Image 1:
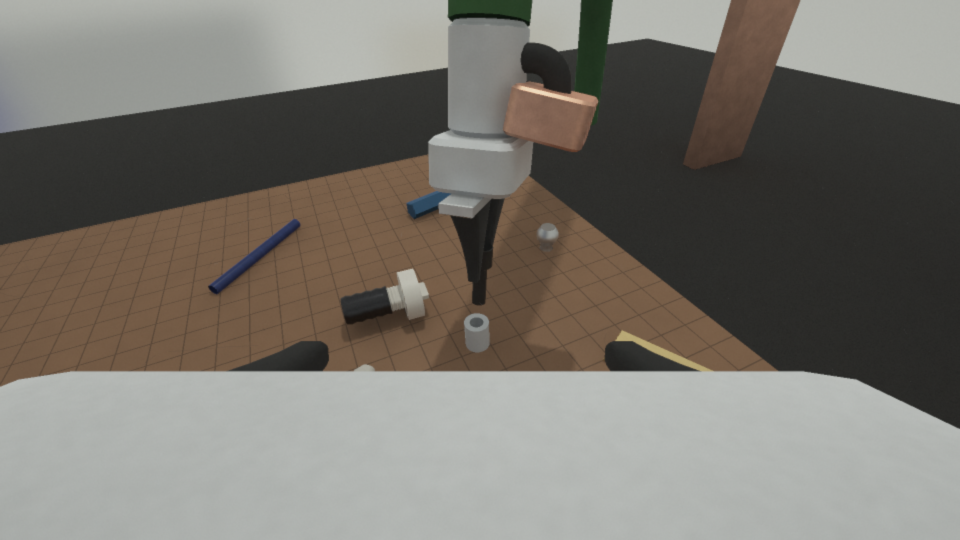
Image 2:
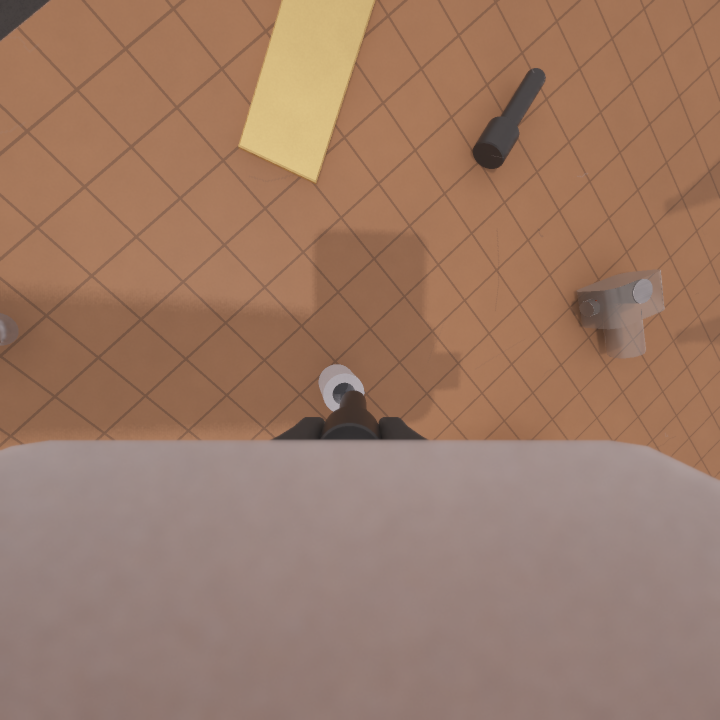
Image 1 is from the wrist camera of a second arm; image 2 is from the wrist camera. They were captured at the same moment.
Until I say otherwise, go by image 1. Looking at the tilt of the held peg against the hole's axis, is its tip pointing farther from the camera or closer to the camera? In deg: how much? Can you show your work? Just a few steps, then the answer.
Tip at (478, 301)
10 mm back along its center line: (479, 289)
If it were straight, that would be at (478, 290)
The difference has a component of 2.0 px farther from the camera
At about 1.01 px/mm, that's 2.0 / 1.01 = 2.0 mm
Its back end leans asin(2.0 / 10) = 12° that way, so its tip points closer to the camera
So: 12° closer
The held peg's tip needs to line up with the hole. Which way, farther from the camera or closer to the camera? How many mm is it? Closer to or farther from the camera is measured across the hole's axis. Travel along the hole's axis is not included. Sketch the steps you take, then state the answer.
Image 1: tip at (478, 301), hole at (476, 322)
Image 2: tip at (353, 402), hole at (344, 393)
Let g be the gap along the axis, d the offset away from image 1's camera, and s the offset to the right in image 1
s ≈ 2.3 mm
In image 1 it looks 13.6 mm out along the axis: 0.69 g + 0.72 d = 13.6
In image 2 it looks 1.2 mm across the axis (right is positive): -0.98 d + 0.18 s = 1.2
Solving: g = 20.5 mm, d = -0.8 mm
So: 0.8 mm farther
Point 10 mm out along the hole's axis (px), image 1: (475, 312)
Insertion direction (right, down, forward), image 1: [0.04, 0.78, 0.62]
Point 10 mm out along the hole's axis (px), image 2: (348, 400)
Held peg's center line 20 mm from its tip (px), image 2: (351, 422)
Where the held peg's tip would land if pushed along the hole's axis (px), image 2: (343, 388)
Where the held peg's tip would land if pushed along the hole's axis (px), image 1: (479, 322)
